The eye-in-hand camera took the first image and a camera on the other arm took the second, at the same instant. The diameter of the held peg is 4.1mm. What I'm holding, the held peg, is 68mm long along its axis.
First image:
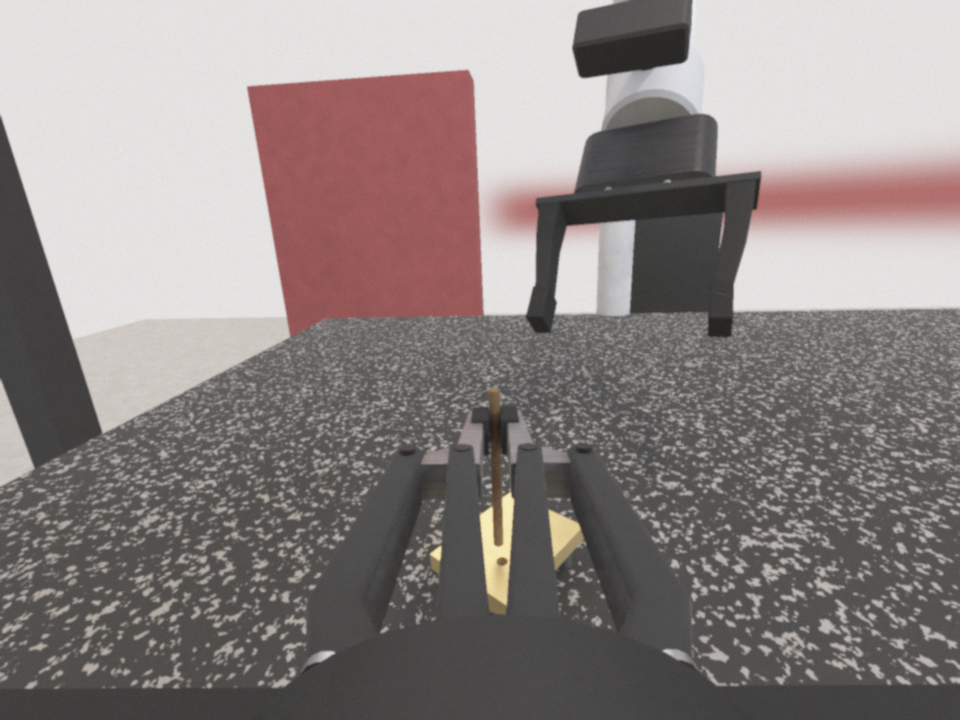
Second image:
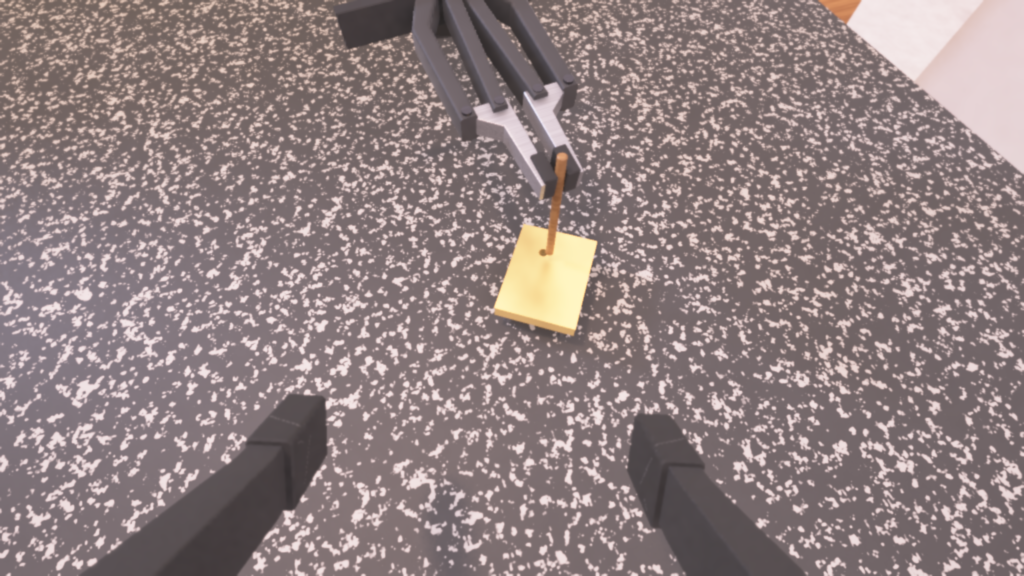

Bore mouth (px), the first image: [502, 561]
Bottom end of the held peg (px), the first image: [498, 544]
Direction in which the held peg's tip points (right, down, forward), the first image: [0.03, 0.96, 0.29]
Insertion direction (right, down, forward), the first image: [0.04, 0.96, 0.29]
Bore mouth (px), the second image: [543, 252]
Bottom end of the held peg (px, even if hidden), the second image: [549, 252]
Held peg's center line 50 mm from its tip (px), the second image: [558, 186]
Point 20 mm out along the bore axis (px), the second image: [546, 229]
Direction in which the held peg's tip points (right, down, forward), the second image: [0.00, 0.50, 0.87]
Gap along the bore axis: 5 mm
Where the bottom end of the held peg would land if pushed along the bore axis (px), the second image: [548, 257]
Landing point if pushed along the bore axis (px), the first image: [498, 553]
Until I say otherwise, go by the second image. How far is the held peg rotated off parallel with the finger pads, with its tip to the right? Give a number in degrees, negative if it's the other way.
-1
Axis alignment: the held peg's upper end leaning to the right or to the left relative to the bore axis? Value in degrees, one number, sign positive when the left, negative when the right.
0
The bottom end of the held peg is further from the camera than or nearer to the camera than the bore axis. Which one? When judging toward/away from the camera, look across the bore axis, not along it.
Nearer
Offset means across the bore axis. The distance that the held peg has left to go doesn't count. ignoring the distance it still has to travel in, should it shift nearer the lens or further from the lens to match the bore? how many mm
further from the lens, 3 mm
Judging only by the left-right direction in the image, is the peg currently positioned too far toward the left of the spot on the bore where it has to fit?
No
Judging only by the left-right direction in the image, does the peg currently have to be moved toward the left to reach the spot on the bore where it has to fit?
Yes
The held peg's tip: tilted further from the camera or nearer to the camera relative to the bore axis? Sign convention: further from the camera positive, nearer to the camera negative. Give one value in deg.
0
